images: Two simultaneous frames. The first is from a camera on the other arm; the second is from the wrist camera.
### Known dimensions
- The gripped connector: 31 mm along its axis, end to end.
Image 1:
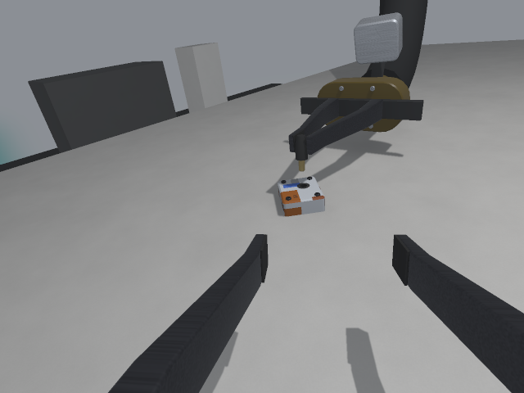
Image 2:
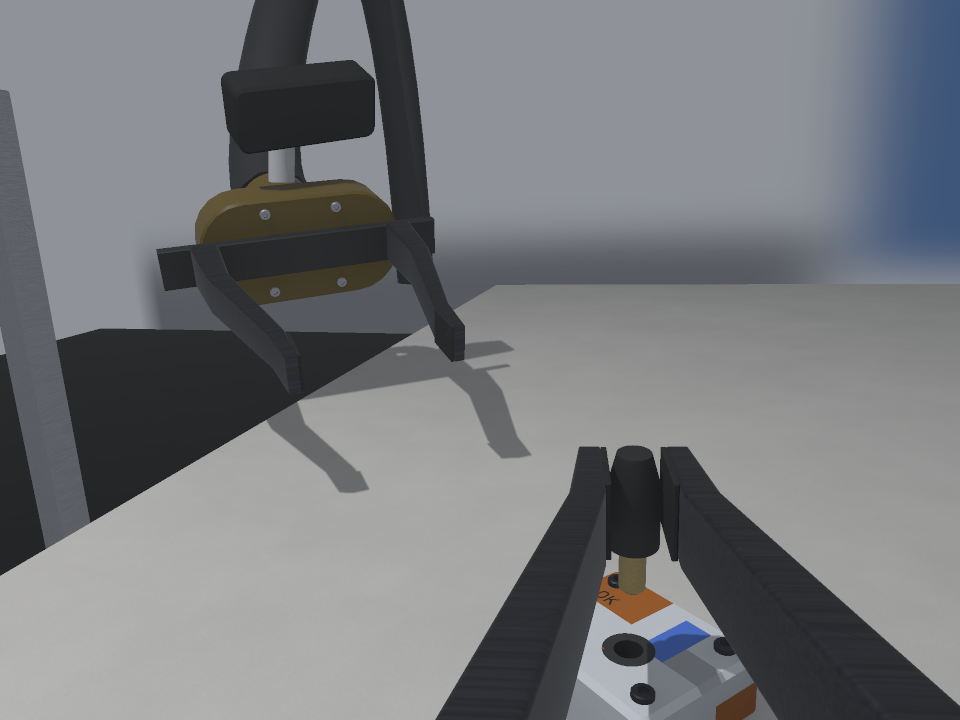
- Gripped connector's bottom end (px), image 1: (301,170)
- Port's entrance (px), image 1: (303,185)
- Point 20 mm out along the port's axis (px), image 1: (302,165)
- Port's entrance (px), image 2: (628,649)
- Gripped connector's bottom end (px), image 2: (631,589)
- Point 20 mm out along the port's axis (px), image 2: (629,564)
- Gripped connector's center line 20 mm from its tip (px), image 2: (633,504)
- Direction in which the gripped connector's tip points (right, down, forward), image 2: [0.05, 0.94, 0.32]
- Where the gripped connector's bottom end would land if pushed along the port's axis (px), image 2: (631,650)
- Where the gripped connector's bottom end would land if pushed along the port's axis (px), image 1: (302,185)

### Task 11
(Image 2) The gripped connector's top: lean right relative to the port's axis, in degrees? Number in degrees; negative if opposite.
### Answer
0

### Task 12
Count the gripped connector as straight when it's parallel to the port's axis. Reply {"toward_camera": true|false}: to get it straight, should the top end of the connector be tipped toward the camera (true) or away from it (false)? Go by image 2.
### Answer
{"toward_camera": false}

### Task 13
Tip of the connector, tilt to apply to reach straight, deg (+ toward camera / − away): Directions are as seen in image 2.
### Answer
5°

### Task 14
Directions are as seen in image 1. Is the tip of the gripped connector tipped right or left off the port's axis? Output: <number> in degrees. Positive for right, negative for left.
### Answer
-3

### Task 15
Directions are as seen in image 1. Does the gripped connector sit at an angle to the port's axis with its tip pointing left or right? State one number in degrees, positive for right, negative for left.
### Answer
-3
